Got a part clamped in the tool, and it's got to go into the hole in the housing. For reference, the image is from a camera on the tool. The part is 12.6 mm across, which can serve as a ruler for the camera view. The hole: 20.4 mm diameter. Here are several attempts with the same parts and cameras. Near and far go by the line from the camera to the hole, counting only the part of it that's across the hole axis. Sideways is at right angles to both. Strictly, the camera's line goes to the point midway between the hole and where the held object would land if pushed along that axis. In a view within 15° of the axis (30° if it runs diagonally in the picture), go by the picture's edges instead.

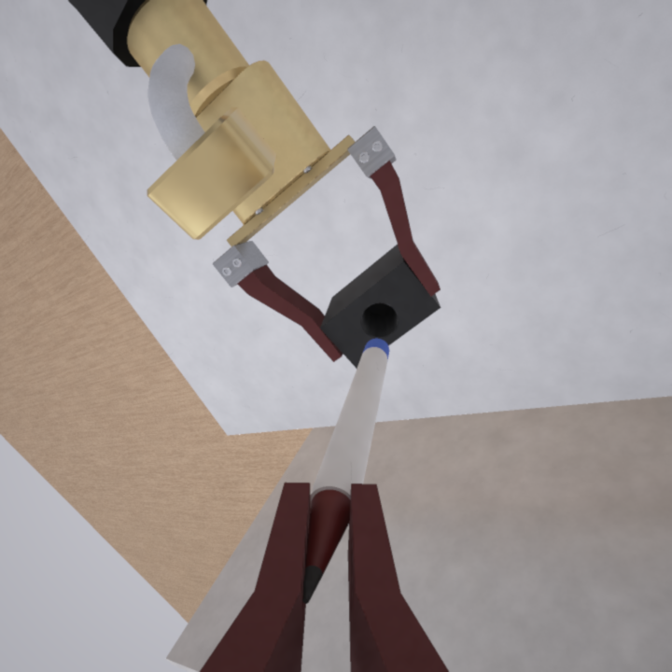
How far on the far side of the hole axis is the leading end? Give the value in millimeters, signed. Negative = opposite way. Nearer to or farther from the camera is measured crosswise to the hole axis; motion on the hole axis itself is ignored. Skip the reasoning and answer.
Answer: 6.3
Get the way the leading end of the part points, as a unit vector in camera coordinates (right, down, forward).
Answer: [0.16, -0.29, 0.94]

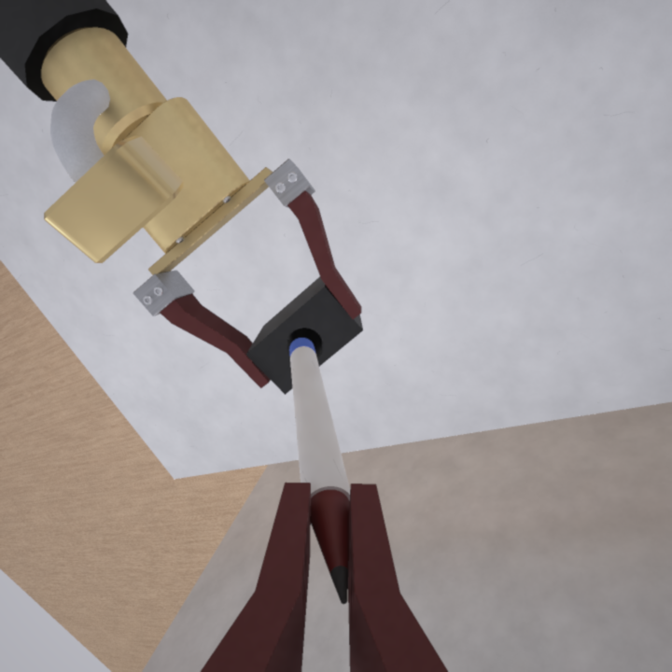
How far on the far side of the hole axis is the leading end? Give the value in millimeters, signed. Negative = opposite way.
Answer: -5.9
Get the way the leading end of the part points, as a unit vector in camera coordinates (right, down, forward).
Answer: [-0.14, -0.30, 0.94]

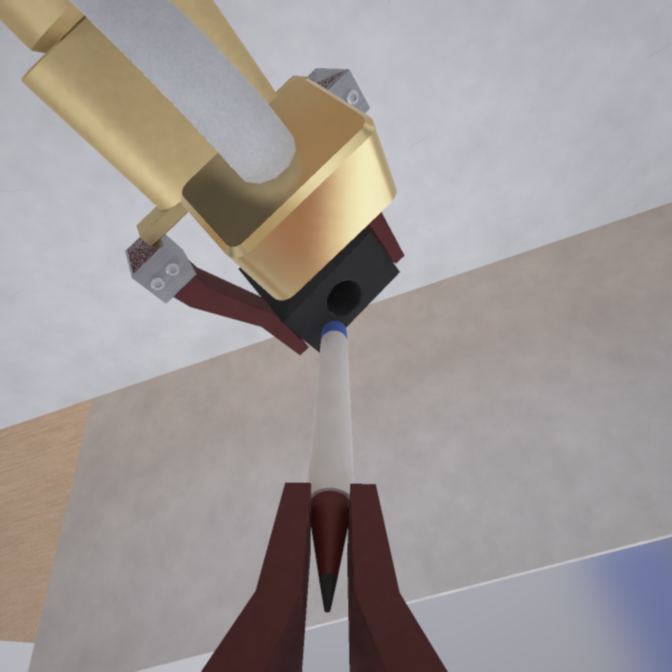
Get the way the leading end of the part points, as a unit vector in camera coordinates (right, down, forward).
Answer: [-0.01, -0.37, 0.93]

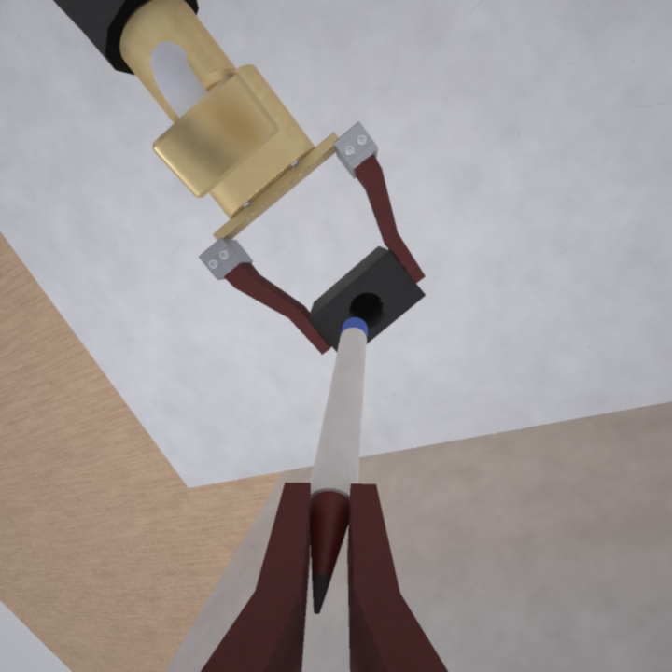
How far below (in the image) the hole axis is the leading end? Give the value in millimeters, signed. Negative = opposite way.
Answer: 3.7
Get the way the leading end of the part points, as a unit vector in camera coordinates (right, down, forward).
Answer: [0.07, -0.38, 0.92]

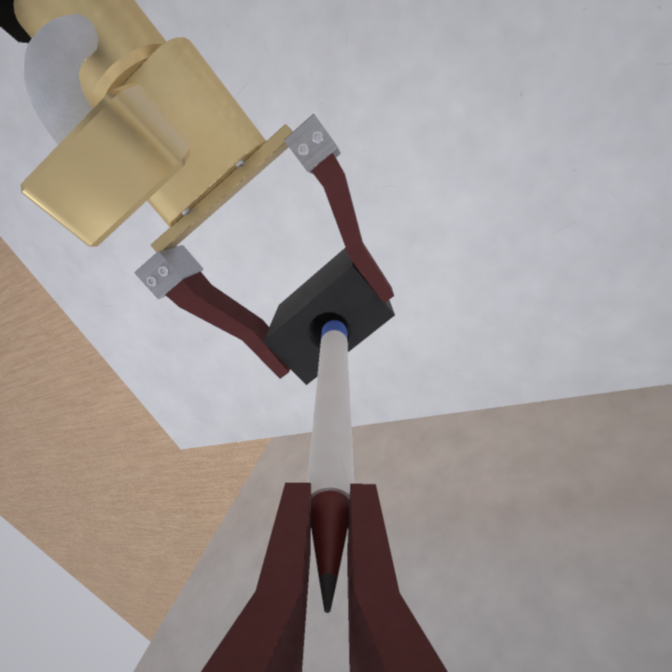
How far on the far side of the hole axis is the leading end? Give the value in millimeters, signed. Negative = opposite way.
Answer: -0.2
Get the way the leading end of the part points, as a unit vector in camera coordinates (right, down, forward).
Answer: [-0.01, -0.37, 0.93]

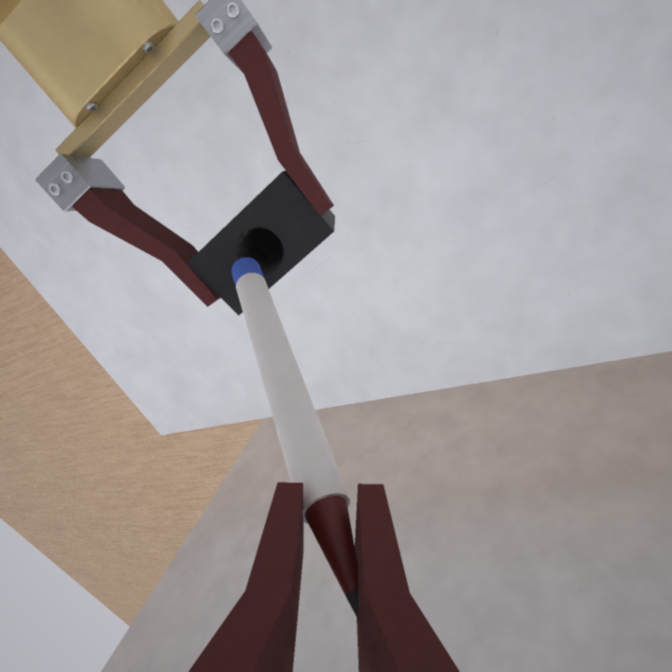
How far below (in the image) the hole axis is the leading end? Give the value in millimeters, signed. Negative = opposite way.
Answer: 7.6
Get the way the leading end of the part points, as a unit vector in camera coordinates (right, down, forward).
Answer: [-0.32, -0.60, 0.73]

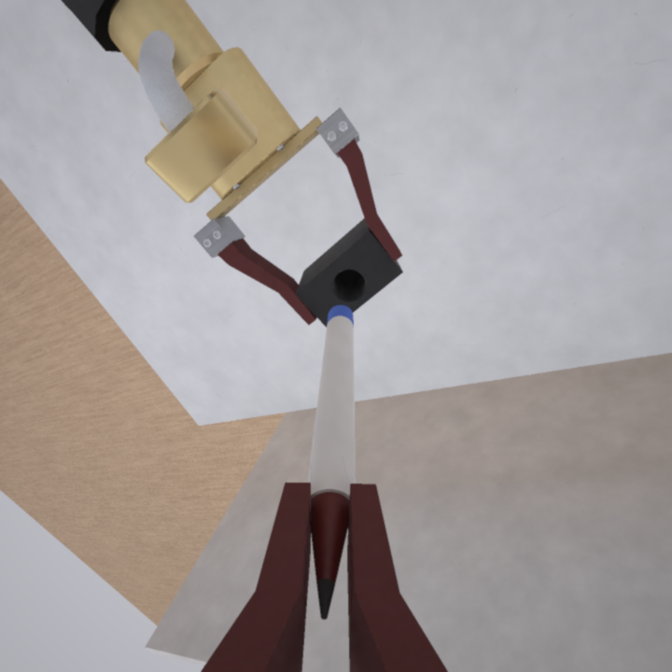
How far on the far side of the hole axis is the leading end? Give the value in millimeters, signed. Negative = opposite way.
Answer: -0.6
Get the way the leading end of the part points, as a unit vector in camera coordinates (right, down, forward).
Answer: [0.02, -0.43, 0.90]

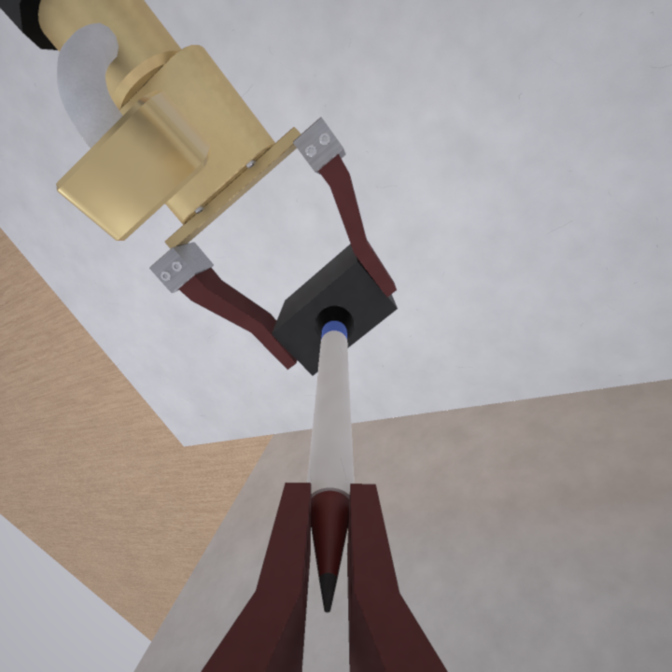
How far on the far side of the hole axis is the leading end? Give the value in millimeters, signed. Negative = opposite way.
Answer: 0.0
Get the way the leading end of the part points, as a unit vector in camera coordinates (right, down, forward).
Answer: [-0.01, -0.37, 0.93]
